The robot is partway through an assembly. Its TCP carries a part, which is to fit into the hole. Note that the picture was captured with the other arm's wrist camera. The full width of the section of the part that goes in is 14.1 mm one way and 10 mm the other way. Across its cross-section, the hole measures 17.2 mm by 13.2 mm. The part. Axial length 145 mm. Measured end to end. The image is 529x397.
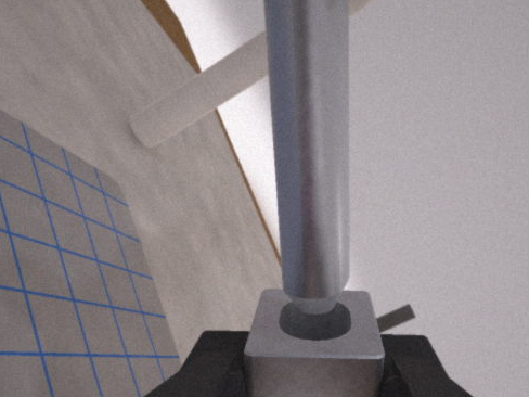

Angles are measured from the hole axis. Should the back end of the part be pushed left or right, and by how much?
Right, 3°

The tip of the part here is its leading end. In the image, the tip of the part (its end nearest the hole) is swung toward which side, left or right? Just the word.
right

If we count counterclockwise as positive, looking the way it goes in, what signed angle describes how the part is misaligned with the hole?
-14°

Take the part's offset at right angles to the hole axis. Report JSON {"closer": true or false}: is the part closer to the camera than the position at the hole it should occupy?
{"closer": true}

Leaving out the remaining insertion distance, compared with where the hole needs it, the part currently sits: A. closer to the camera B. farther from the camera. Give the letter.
A

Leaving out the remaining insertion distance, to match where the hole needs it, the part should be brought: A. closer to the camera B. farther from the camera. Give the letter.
B
